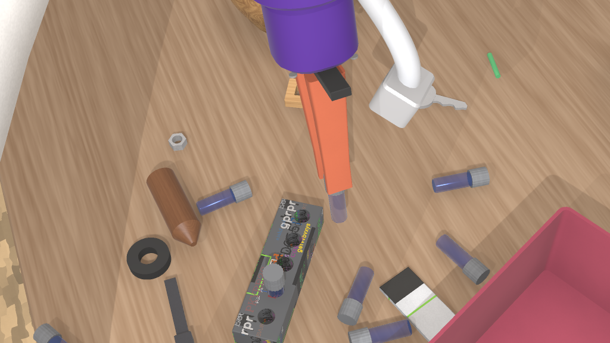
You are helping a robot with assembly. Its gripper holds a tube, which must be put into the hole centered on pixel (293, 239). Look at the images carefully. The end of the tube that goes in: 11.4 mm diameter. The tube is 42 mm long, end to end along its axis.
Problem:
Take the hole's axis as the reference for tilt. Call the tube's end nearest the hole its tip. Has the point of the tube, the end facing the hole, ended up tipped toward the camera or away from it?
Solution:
Toward the camera
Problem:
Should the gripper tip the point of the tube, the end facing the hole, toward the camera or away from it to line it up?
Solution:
Away from it
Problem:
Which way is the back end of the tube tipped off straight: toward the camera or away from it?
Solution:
The back end is tipped away from the camera.
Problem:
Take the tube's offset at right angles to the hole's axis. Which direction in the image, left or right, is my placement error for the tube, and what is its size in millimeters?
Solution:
Right, 34.1 mm
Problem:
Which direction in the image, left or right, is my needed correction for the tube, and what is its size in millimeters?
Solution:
Left, 34.1 mm
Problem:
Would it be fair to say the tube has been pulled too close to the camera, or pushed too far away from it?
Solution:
pushed
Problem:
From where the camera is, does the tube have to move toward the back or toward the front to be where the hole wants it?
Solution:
front
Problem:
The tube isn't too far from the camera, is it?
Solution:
Yes, it is.
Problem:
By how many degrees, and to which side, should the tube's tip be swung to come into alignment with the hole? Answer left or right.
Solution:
3 degrees, left
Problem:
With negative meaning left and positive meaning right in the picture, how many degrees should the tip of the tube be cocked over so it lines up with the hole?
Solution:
-3°
